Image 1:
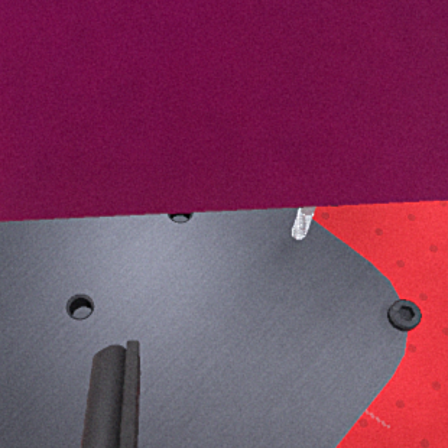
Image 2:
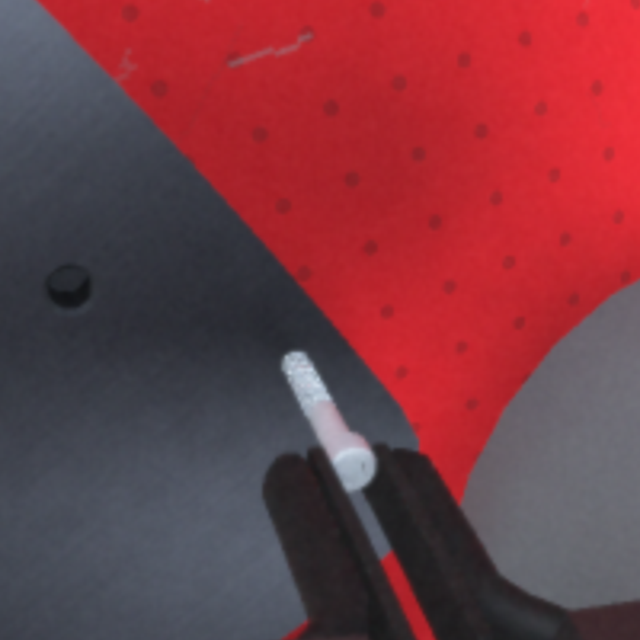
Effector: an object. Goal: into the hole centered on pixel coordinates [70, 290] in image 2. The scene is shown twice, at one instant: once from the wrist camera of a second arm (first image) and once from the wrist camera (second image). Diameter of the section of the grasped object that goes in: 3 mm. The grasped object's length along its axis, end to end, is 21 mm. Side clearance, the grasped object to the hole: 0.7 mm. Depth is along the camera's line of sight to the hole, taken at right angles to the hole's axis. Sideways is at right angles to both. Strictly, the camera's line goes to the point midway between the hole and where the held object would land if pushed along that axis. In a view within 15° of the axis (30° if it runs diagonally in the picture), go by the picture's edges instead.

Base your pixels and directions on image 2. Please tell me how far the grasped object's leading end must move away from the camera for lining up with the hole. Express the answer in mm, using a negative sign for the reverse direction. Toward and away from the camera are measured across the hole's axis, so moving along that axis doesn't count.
-18.2
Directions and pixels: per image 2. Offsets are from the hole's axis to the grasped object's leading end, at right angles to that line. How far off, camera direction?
18.2 mm too far from the camera.
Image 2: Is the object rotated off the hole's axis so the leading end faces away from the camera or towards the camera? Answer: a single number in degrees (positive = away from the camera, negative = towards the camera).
-1
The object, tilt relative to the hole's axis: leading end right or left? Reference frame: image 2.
Right
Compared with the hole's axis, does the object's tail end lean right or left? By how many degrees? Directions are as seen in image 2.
Left, 3°
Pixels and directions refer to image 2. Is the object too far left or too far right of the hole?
right
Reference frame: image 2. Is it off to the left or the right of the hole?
right
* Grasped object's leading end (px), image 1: (298,233)
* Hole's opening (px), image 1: (180,211)
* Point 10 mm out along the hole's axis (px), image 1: (181,185)
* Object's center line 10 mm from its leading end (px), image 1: (306,210)
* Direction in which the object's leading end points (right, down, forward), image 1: [0.02, 0.35, 0.93]
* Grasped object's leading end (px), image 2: (295,363)
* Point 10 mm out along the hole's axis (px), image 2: (80,328)
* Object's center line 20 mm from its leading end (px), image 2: (350,466)
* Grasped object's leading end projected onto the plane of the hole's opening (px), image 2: (289,355)
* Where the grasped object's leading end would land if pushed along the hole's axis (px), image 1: (297,237)
